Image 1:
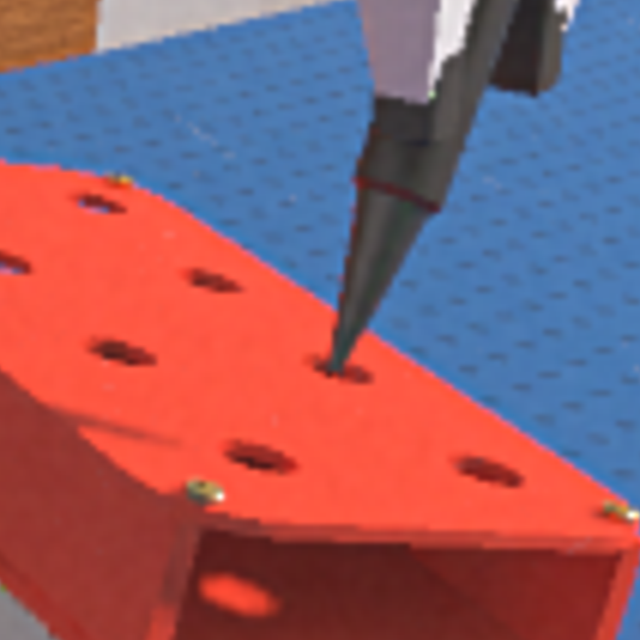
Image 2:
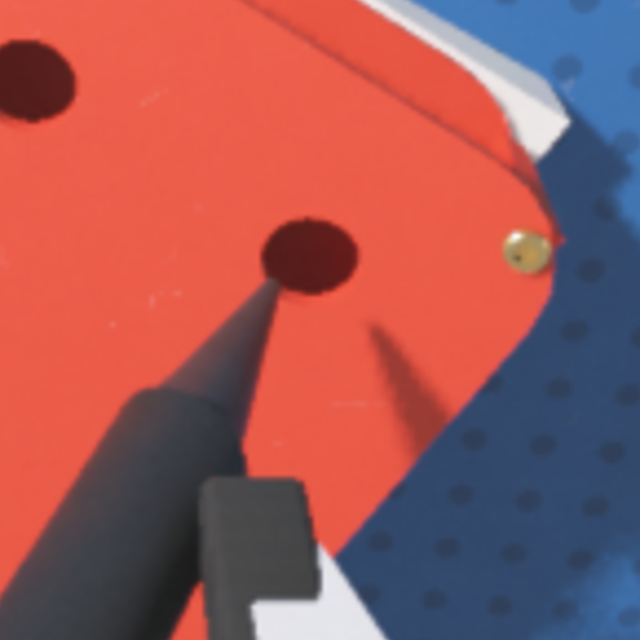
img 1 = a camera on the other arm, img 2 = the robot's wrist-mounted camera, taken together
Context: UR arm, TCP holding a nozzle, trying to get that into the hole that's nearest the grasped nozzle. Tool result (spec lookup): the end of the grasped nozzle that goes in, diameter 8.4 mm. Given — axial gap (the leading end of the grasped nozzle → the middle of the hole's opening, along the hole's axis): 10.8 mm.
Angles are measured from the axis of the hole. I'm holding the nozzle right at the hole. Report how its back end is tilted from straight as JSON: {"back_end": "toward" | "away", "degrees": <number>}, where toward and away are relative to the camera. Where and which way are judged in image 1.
{"back_end": "away", "degrees": 20}
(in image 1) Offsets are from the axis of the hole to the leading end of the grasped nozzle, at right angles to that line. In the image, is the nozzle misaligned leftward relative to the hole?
No
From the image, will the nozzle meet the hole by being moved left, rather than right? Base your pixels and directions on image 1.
Yes
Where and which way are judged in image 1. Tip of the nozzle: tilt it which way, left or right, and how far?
4° to the right
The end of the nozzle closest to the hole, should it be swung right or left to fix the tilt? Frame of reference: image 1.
It should be swung right.
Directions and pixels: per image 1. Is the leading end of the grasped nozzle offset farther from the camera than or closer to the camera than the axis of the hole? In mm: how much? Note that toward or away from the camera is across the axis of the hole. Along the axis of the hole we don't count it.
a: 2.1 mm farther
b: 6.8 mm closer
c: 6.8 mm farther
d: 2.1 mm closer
a
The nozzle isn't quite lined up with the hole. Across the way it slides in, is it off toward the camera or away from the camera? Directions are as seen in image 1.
away
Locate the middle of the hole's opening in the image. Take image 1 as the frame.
(257,456)
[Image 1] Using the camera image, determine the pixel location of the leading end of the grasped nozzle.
(333,372)
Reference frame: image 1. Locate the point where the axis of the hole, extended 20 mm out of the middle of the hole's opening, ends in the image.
(305,281)
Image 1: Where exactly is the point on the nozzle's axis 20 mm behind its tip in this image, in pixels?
(395,197)
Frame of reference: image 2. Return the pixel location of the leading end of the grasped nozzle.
(272,286)
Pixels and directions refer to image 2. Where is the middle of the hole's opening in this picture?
(310,262)
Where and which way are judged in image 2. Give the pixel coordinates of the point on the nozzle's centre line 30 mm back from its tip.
(126,547)
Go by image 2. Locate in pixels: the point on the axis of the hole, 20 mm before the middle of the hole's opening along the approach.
(323,406)
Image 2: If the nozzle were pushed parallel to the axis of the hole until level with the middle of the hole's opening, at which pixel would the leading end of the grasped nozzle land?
(269,218)
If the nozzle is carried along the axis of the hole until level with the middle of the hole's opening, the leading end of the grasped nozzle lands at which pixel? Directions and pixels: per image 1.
(307,464)
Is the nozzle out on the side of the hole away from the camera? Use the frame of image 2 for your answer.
No
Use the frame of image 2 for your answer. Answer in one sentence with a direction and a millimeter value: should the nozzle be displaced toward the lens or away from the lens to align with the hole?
It should be displaced 4.7 mm away from the lens.
